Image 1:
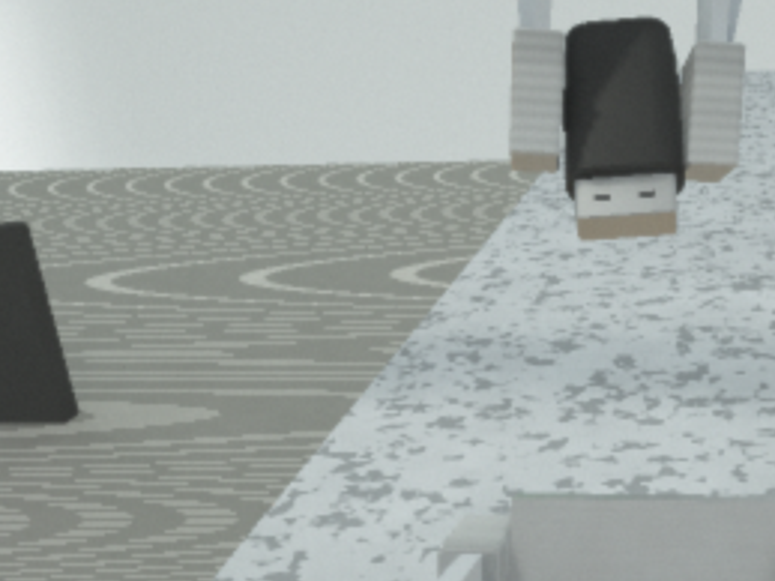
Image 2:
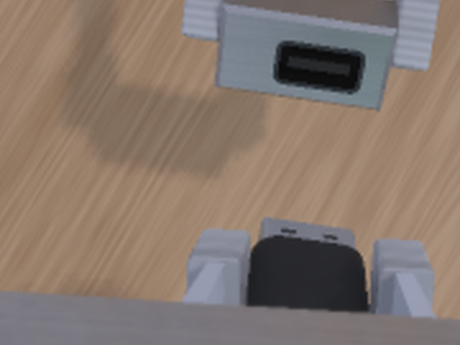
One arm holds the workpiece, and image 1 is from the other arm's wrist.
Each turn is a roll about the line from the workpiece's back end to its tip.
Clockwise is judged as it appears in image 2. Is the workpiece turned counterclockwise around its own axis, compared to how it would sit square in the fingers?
No
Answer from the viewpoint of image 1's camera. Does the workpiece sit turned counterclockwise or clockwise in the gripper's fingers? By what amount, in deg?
Counterclockwise, 8.7 degrees
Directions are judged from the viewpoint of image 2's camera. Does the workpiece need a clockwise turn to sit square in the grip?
No
